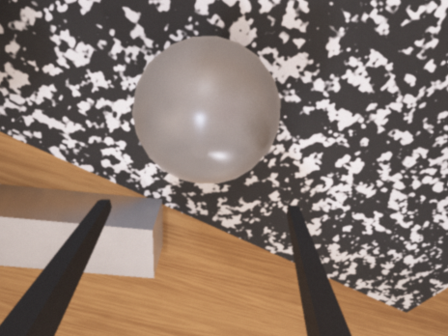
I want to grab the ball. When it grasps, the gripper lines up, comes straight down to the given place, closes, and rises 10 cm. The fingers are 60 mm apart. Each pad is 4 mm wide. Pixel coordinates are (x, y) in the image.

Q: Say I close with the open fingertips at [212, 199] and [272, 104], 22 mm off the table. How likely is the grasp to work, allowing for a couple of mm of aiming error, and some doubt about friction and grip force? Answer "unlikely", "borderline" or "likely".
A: unlikely
